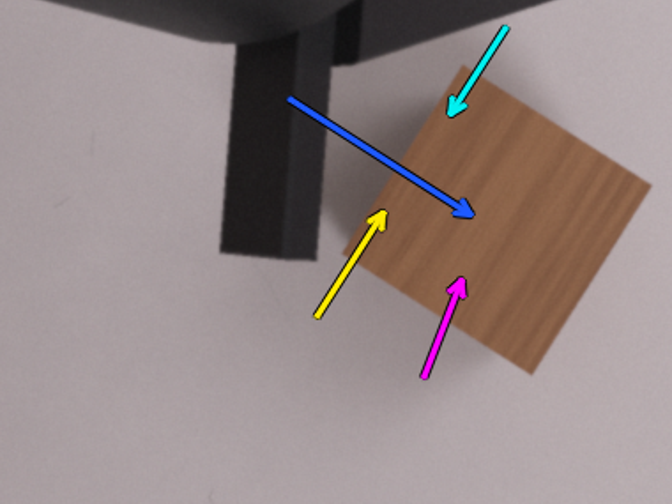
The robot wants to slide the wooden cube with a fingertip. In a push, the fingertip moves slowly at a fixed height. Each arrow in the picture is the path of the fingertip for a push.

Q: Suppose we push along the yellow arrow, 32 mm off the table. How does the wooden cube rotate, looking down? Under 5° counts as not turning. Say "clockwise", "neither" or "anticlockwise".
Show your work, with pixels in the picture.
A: The push goes from (317, 316) to (383, 213).
In the picture, it goes mostly up.
The center of mass is at (487, 220).
The push's line passes left of the center of mass.
Pushing up, left of the center of mass, turns it clockwise.
Answer: clockwise
